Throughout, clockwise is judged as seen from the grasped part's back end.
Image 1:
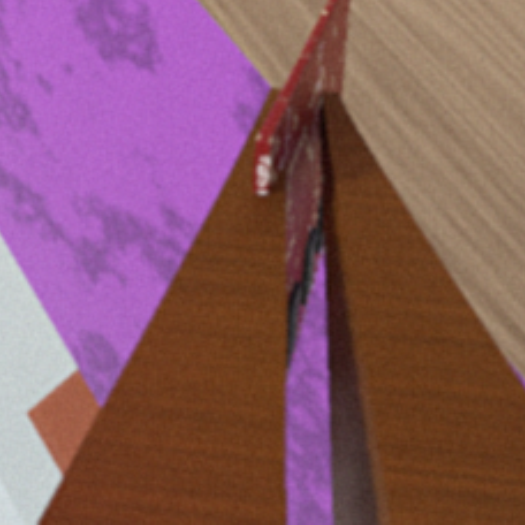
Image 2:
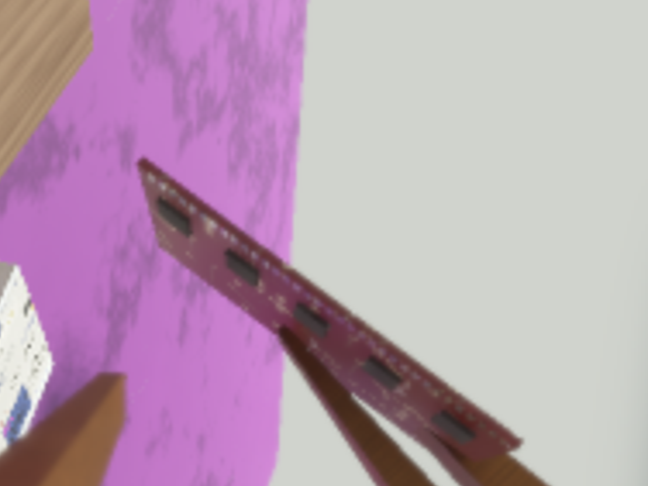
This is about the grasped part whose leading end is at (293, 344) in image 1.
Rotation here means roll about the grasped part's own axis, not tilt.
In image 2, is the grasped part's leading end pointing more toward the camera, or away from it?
toward

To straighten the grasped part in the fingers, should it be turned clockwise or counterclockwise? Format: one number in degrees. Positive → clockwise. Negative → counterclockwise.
-11
